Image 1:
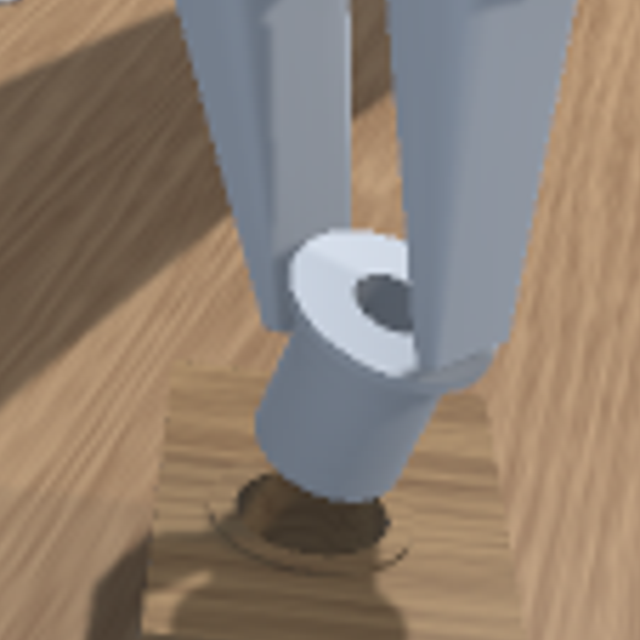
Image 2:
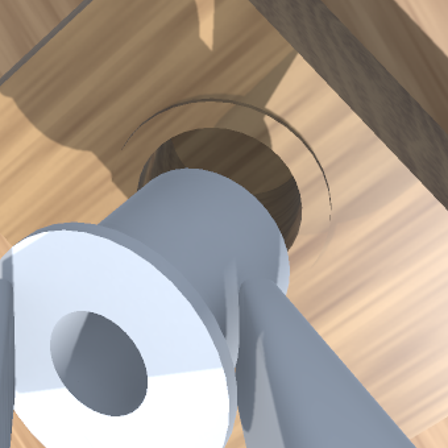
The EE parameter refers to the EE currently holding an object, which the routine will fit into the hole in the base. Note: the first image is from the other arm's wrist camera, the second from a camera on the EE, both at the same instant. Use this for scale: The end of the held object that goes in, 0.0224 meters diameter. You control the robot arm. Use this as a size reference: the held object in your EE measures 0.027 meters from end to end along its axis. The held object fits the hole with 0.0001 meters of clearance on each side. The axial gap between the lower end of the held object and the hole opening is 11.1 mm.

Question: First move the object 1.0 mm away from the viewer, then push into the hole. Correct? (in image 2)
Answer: No. That move goes the wrong way. Tilt the object's tail end 16.5° to the right and 4.1° toward the viewer, pivoting on its leading end. Move the object 1.0 mm toward the viewer. Then guide it straight in.
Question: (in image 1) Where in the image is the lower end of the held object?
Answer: (327, 443)
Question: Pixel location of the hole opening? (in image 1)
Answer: (312, 511)
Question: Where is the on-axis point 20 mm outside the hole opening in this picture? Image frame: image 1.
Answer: (331, 389)
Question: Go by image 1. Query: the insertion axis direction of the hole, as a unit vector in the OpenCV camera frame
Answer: [-0.12, 0.91, 0.39]
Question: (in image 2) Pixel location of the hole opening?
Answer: (217, 204)
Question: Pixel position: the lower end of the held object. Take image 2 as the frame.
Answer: (206, 251)
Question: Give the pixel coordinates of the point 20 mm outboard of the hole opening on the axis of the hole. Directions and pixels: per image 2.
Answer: (195, 281)
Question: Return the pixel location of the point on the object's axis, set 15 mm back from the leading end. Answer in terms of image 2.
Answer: (150, 309)
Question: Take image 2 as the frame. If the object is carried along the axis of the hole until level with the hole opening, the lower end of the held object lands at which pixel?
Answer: (217, 211)
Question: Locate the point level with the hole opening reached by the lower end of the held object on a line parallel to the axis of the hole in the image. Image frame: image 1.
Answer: (317, 509)
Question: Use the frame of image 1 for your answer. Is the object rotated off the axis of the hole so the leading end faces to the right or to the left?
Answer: left
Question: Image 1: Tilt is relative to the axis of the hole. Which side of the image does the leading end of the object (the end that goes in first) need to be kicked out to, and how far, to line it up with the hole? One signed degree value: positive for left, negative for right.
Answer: -13.2°
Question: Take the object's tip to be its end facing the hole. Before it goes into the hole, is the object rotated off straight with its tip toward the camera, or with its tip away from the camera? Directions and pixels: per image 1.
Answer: It's rotated with its tip away from the camera.
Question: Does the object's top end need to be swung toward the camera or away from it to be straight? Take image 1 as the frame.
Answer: The top end needs to be swung away from the camera.
